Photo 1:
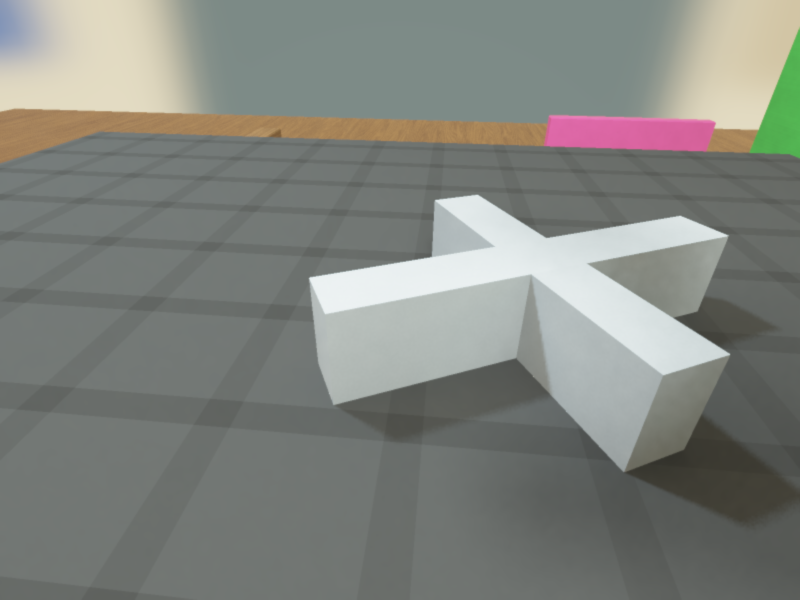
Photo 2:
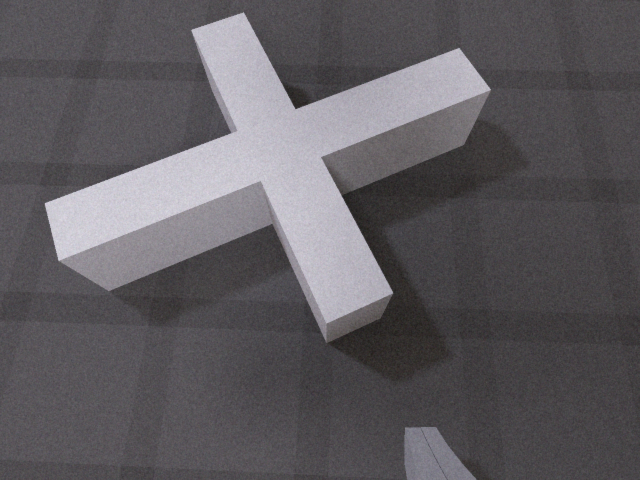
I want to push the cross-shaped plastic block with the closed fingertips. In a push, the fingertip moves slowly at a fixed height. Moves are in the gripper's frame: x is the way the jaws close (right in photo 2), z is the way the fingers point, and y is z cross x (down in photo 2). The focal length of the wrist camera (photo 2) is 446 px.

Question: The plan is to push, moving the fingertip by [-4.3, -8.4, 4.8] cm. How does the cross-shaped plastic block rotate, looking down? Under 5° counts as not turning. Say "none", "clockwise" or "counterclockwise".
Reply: none

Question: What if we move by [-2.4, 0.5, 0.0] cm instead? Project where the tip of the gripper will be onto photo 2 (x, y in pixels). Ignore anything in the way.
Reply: [337, 459]
